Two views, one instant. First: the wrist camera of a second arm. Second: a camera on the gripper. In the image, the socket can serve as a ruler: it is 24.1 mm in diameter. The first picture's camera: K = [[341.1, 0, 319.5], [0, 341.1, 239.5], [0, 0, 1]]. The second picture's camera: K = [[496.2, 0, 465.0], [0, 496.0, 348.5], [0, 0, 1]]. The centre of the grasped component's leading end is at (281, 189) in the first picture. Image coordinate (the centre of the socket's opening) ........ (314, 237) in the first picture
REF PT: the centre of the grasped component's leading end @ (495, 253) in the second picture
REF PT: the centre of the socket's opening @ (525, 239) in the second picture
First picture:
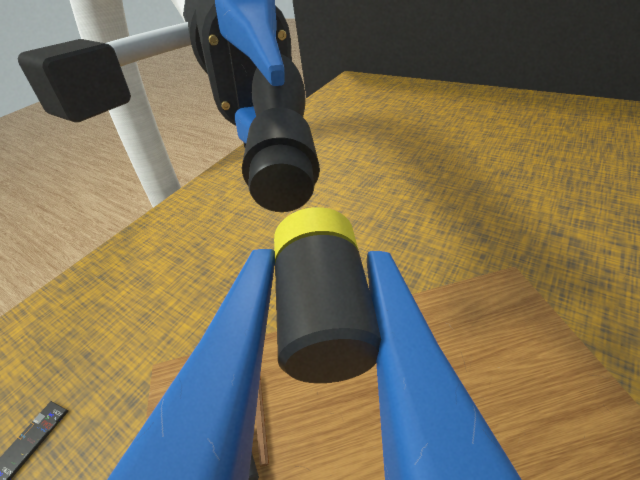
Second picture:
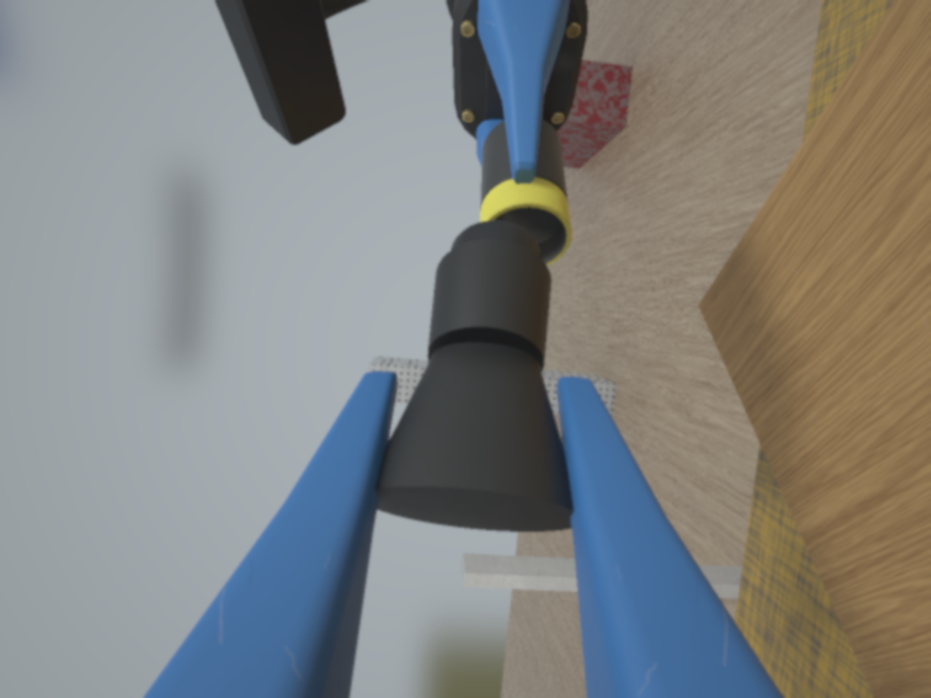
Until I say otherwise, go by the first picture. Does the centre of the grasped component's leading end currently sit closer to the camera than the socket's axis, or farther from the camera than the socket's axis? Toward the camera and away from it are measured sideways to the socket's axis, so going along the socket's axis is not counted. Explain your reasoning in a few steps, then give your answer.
The first picture: tip at (281, 189), socket at (314, 237)
The second picture: tip at (495, 253), socket at (525, 239)
Let g be the gap along the axis, d the offset away from the first picture's camera, and s the offset to the right in the first picture
s ≈ -9.3 mm
In the first picture it looks 18.3 mm out along the axis: 0.7 g - 0.71 d - 0.04 s = 18.3
In the second picture it looks -7.7 mm across the axis (right is positive): 0.98 d - 0.17 s = -7.7
Solving: g = 16.0 mm, d = -9.5 mm
=> closer
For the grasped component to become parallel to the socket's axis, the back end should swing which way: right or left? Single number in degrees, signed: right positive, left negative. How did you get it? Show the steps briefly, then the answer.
Tip at (281, 189)
50 mm back along its center line: (279, 117)
If it were straight, that would be at (277, 123)
The difference has a component of 2.6 px right
At about 2.22 px/mm, that's 2.6 / 2.22 = 1.2 mm
Its back end leans asin(1.2 / 50) = 1° that way, so its tip points left
=> -1
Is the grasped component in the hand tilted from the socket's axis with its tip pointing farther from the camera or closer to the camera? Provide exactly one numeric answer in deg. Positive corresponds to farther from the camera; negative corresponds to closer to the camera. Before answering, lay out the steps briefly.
Tip at (281, 189)
50 mm back along its center line: (279, 117)
If it were straight, that would be at (277, 123)
The difference has a component of 6.9 px closer to the camera
At about 2.13 px/mm, that's 6.9 / 2.13 = 3.2 mm
Its back end leans asin(3.2 / 50) = 4° that way, so its tip points farther from the camera
=> +4
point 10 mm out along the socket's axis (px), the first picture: (311, 218)
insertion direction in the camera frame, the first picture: [0.11, 0.70, -0.70]
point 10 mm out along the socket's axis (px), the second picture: (526, 264)
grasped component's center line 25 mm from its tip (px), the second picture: (488, 330)
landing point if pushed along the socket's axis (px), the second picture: (495, 212)
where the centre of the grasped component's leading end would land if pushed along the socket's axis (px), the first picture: (283, 219)
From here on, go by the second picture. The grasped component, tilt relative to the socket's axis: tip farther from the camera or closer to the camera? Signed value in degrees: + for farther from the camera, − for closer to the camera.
-1
